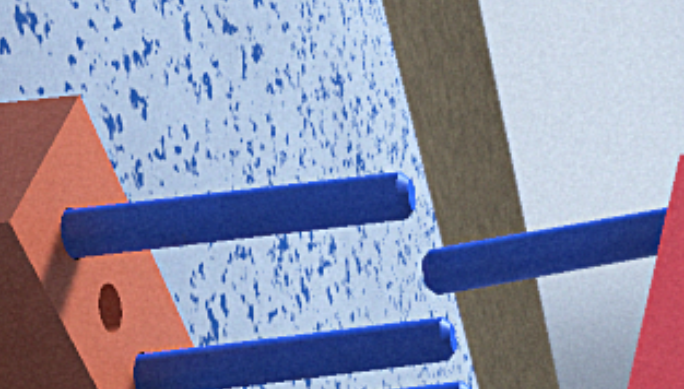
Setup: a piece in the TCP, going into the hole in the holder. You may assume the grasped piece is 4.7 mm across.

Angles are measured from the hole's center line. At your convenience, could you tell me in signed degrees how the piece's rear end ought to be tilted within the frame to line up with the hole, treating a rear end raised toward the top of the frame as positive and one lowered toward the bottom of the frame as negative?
-3°
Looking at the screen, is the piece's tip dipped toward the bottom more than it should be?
Yes
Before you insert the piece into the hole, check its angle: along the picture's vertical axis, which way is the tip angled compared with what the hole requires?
Down
